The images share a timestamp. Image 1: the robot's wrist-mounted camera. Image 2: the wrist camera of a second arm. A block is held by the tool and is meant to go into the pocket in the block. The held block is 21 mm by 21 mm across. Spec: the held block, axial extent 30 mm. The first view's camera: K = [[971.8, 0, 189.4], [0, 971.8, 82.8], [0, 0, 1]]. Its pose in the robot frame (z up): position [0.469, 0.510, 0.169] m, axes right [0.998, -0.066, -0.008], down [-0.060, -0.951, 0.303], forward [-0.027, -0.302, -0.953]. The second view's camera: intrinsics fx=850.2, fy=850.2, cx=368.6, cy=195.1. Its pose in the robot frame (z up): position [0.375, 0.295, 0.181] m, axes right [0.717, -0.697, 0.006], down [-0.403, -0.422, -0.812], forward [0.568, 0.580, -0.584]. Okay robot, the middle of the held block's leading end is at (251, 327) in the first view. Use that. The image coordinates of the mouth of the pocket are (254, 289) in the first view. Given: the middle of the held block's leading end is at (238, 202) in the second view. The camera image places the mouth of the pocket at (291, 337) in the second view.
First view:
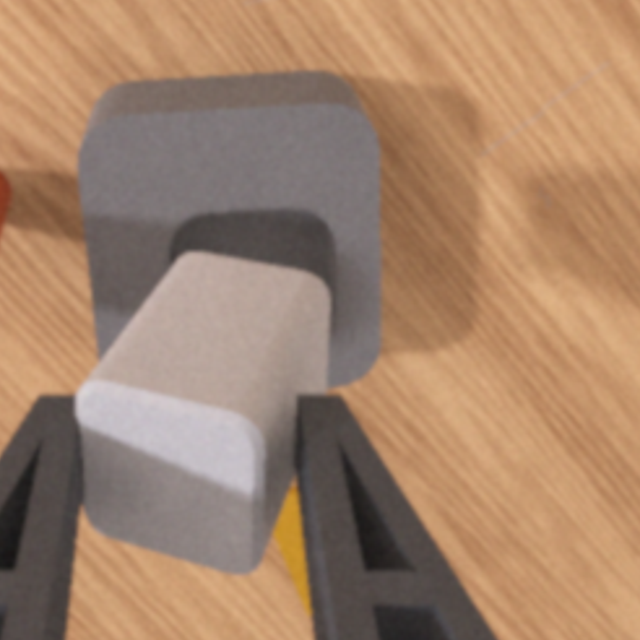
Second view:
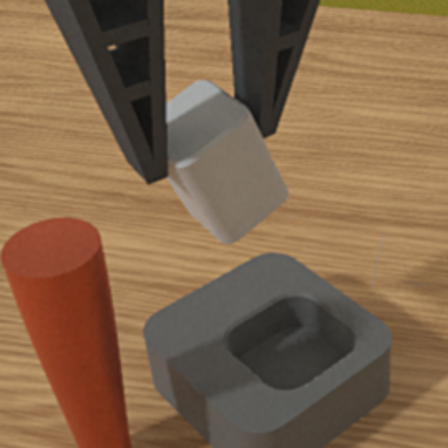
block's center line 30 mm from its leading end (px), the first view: (166, 482)
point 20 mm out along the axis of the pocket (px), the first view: (261, 354)
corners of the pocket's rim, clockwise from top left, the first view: (165, 218), (335, 208), (338, 356), (177, 364)
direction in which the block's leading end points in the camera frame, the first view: [0.36, -0.32, 0.88]
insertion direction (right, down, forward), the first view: [0.01, -0.30, 0.95]
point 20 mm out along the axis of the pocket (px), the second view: (287, 281)
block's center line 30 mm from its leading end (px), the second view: (191, 120)
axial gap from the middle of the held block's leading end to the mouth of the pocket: 37.2 mm
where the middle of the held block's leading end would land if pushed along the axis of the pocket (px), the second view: (250, 311)
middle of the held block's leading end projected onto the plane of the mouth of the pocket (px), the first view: (240, 208)
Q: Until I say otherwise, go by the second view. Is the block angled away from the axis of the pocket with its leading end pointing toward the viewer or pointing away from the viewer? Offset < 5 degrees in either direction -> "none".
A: away
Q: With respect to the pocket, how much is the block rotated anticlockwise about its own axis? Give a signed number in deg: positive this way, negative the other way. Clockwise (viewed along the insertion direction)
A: -4
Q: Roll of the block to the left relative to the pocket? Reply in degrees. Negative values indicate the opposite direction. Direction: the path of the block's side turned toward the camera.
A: 4
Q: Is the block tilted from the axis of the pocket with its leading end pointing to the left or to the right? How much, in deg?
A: right, 16 degrees
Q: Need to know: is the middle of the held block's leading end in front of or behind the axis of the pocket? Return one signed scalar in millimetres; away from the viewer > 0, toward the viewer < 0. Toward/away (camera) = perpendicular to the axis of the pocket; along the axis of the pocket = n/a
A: 11.6
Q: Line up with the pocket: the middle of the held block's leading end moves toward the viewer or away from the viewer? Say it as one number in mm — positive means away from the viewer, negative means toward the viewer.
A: -11.6
